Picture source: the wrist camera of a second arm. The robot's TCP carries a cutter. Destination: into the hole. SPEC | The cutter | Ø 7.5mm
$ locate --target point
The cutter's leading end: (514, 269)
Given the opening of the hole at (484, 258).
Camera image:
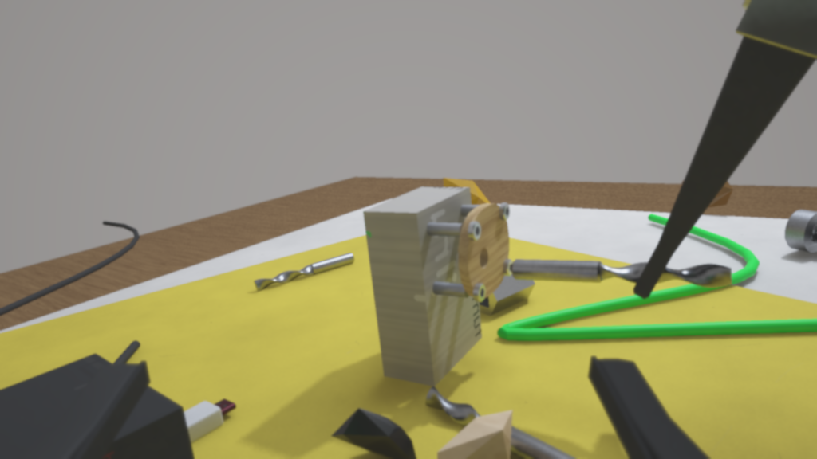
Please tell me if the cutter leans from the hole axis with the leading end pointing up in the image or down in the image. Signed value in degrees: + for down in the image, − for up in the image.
+3
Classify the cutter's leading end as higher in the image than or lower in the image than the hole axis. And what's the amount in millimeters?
lower, 3.2 mm
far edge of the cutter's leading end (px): (517, 269)
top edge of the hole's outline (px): (484, 247)
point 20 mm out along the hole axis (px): (535, 261)
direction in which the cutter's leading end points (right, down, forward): [-0.85, 0.01, 0.53]
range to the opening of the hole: 21.7 cm
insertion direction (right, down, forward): [-0.85, -0.04, 0.52]
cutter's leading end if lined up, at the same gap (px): (514, 260)
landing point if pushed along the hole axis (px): (484, 266)
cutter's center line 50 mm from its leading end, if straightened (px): (662, 280)
